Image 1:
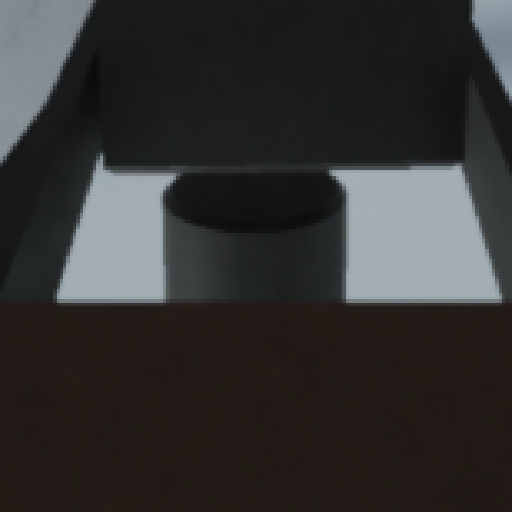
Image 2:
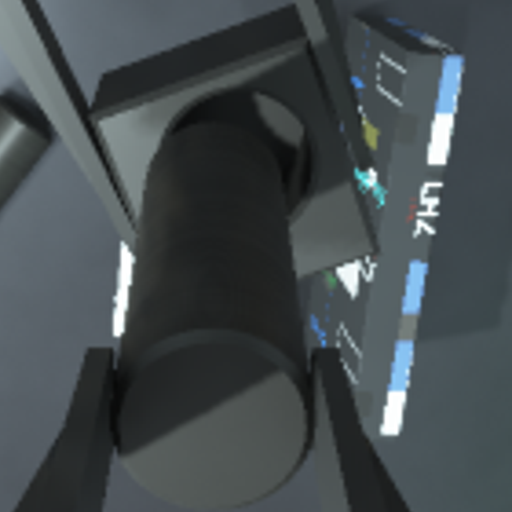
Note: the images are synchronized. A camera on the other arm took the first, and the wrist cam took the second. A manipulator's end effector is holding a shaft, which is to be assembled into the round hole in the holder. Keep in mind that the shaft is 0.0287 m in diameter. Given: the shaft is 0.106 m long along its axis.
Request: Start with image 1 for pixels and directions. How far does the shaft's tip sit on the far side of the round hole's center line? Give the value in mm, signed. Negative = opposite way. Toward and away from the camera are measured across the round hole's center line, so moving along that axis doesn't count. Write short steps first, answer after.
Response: Image 1: tip at [254, 185], round hole at [288, 123]
Image 2: tip at [213, 186], round hole at [237, 167]
Let g be the gap along the axis, d the offset away from image 1's camera, and s the offset to the right in image 1
s ≈ -5.3 mm
In image 1 it looks 9.6 mm out along the axis: 0.94 g - 0.34 d - 0.01 s = 9.6
In image 2 it looks 3.7 mm out along the axis: 0.3 g + 0.9 d - 0.31 s = 3.7
Solving: g = 9.8 mm, d = -1.0 mm
Answer: -1.0
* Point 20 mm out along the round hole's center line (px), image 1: [288, 243]
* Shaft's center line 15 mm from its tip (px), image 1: [255, 274]
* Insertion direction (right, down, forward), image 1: [0.00, -0.97, -0.25]
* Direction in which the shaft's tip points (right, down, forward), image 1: [0.00, -0.97, -0.25]
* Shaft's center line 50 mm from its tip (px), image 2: [213, 276]
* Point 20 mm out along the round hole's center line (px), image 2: [239, 197]
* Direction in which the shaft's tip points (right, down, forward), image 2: [0.02, -0.43, 0.90]
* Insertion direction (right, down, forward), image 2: [0.02, -0.43, 0.90]
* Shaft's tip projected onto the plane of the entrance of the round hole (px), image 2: [213, 172]
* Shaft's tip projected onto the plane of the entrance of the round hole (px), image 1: [254, 125]
